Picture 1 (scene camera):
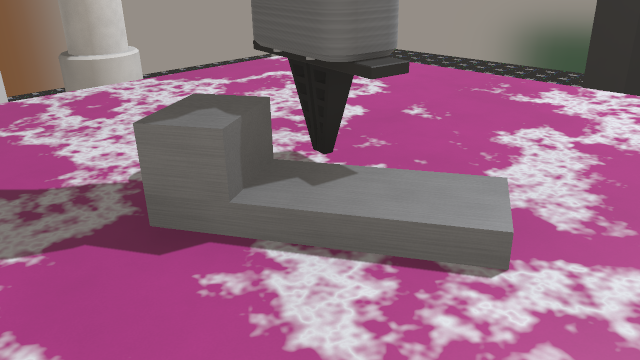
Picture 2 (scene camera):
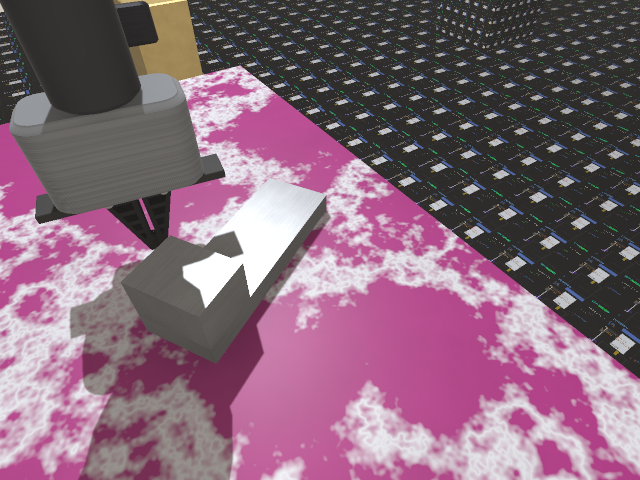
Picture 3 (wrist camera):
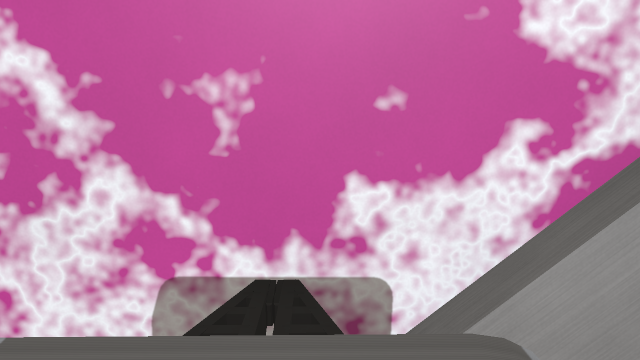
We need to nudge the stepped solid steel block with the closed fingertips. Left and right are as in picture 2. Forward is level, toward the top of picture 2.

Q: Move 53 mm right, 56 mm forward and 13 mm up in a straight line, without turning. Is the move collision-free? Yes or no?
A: Yes
